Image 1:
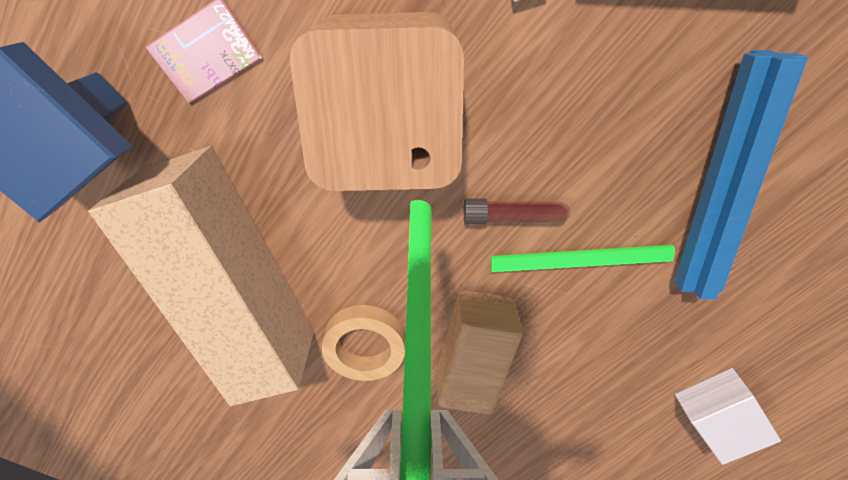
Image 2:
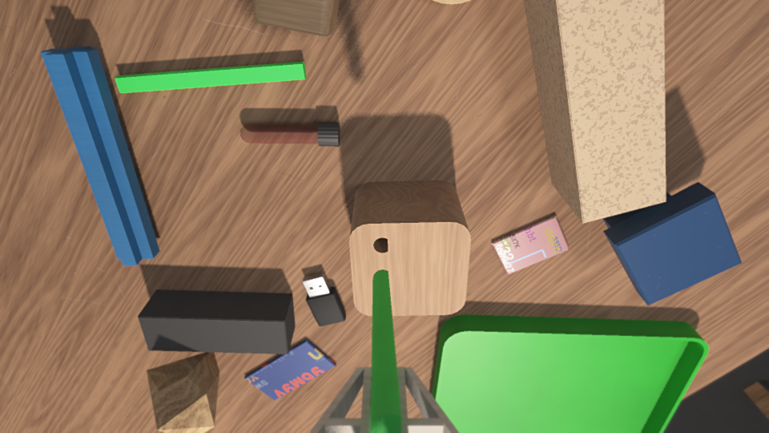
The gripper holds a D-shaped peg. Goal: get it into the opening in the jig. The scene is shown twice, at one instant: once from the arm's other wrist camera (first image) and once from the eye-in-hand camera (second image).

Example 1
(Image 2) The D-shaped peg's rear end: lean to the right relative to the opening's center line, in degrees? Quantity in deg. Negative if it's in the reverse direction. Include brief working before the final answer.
Leading end at (382, 279)
50 mm back along its center line: (386, 347)
If it were straight, that would be at (382, 395)
The difference has a component of 3.6 px to the right
At about 3.83 px/mm, that's 3.6 / 3.83 = 0.9 mm
Its rear end leans asin(0.9 / 50) = 1° that way, so its leading end points to the left
Answer: 1

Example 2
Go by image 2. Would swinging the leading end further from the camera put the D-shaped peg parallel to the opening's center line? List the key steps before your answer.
If it were straight, the D-shaped peg would be seen about 38° from end-on
It's seen about 20° from end-on
Its rear end leans 38 - 20 = 18° nearer to the camera, so its leading end points further from the camera
Answer: no

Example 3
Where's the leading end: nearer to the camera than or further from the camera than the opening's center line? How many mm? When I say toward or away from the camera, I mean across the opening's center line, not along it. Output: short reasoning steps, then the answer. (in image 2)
Image 2: leading end at (382, 279), opening at (382, 245)
Image 1: leading end at (418, 209), opening at (418, 158)
Let g be the gap along the axis, d the offset away from image 2's camera, and s the offset to the right in image 2
s ≈ 0.2 mm
In image 2 it looks 12.3 mm out along the axis: 0.55 g + 0.83 d = 12.3
In image 1 it looks 14.3 mm out along the axis: 0.36 g - 0.93 d - 0.02 s = 14.3
Solving: g = 28.8 mm, d = -4.2 mm
Answer: nearer, 4.2 mm

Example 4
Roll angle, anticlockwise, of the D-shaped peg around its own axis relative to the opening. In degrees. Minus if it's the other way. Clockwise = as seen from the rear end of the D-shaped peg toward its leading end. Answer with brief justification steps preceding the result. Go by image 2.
Across its leading end, its midline runs from (374, 279) to (390, 279)
Matched to the opening, that would run from (374, 279) to (390, 278)
So it's rolled about 1° clockwise
Answer: -1
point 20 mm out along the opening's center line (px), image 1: (418, 183)
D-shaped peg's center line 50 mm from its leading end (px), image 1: (414, 372)
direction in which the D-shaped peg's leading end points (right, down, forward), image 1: [0.02, -0.74, 0.68]
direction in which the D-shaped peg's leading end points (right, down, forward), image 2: [-0.02, -0.20, 0.98]
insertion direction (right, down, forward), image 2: [0.00, -0.49, 0.87]
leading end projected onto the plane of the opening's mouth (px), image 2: (382, 236)
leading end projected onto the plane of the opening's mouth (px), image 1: (417, 170)

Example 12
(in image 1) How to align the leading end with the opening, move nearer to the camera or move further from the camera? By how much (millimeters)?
nearer, 4.3 mm
